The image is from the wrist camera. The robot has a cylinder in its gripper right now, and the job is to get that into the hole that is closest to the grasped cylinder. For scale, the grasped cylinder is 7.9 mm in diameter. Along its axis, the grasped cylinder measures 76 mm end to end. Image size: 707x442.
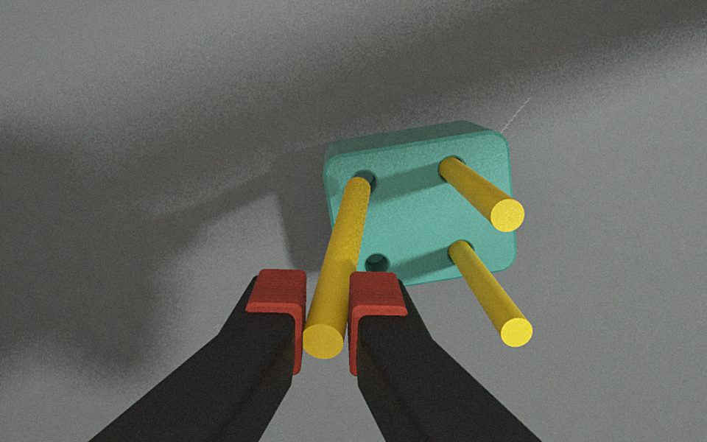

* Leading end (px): (358, 188)
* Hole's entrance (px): (364, 183)
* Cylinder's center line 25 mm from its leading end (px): (350, 222)
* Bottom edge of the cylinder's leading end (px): (358, 200)
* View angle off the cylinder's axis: 22 degrees
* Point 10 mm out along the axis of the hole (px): (365, 189)
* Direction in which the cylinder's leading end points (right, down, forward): [0.09, -0.42, 0.90]
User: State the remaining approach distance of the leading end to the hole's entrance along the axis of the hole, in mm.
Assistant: Unclear when looking along the axis: roughly 11 to 31 mm. A look from the side would help.
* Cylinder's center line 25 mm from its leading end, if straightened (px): (361, 208)
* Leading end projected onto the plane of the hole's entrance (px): (355, 178)
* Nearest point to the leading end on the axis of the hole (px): (367, 194)
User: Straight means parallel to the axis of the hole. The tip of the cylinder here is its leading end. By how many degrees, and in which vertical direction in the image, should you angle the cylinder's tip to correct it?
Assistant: 10° down
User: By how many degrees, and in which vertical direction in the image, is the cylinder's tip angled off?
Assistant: 10° up
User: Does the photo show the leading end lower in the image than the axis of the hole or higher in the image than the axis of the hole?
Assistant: Higher
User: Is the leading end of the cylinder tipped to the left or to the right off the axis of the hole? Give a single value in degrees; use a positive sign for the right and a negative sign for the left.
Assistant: 7
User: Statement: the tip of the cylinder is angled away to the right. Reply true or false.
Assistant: true
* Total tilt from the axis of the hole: 12 degrees
